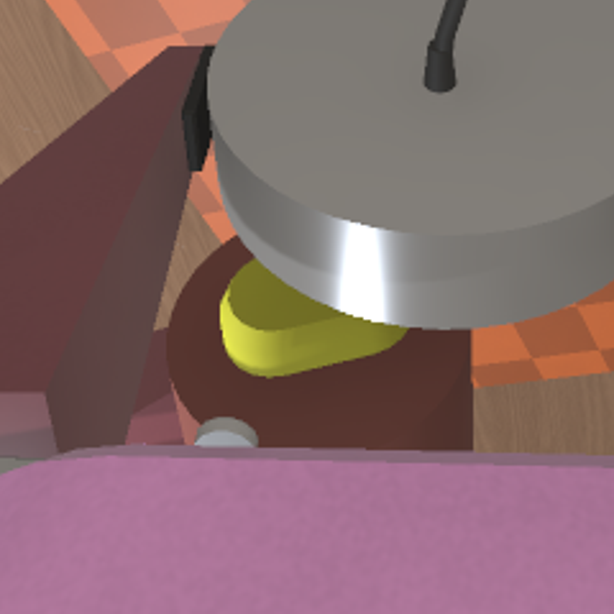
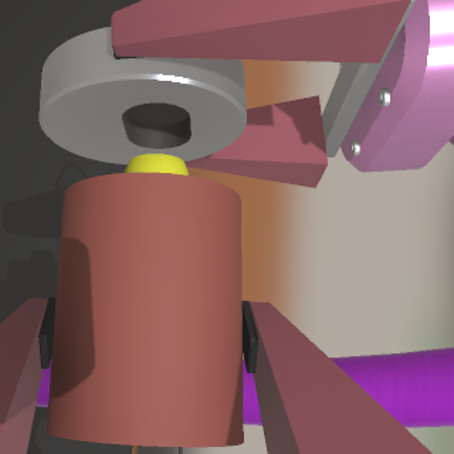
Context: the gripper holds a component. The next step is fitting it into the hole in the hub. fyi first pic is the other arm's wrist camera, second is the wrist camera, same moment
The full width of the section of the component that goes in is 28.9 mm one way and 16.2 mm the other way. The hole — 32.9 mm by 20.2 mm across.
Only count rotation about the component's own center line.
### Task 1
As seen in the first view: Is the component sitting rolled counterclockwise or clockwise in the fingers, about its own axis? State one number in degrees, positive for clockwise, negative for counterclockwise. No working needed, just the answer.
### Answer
-11

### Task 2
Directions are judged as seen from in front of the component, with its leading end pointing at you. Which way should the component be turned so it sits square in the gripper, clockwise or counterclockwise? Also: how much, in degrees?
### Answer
clockwise, 11°
